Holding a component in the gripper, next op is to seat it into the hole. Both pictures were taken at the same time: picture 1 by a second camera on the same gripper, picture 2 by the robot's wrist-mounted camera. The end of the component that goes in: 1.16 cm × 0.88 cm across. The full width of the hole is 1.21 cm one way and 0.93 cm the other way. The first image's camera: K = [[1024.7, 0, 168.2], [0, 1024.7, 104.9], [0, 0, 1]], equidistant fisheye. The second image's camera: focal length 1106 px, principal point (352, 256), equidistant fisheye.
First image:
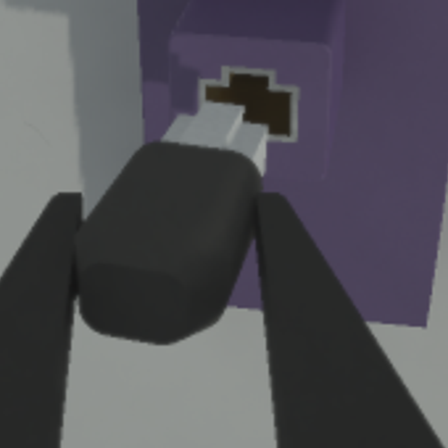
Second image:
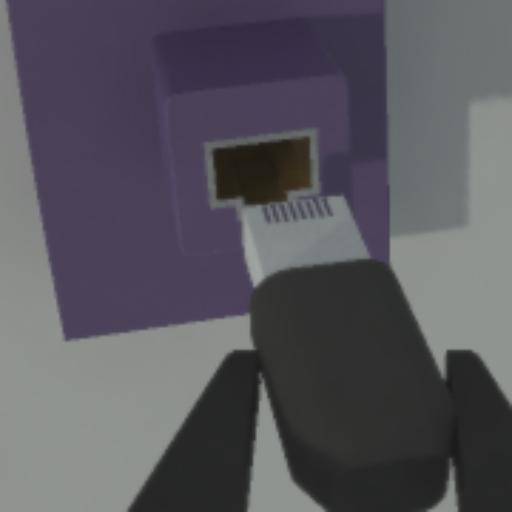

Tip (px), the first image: (222, 142)
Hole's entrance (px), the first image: (248, 110)
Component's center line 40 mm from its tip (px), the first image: (135, 299)
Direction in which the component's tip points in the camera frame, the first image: [0.25, -0.34, 0.91]
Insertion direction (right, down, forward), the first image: [0.23, -0.48, 0.85]
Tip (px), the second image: (292, 223)
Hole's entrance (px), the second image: (262, 168)
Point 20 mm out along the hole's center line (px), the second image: (292, 243)
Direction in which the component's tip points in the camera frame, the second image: [-0.25, -0.60, 0.76]
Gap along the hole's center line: 12.1 mm
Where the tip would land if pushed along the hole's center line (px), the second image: (274, 180)
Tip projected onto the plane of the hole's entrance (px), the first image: (238, 98)
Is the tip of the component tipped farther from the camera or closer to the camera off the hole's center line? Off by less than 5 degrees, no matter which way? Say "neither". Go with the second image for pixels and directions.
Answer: Closer
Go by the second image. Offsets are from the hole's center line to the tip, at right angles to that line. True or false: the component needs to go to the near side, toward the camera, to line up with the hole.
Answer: True
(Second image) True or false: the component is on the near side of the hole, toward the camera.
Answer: False
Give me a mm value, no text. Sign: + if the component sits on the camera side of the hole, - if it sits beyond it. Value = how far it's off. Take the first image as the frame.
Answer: 1.3
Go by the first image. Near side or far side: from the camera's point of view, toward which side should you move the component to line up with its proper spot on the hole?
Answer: Far side
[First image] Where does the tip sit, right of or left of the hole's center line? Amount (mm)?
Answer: Left, 1.8 mm
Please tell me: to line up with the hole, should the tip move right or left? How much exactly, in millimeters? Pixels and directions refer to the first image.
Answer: Right, 1.8 mm
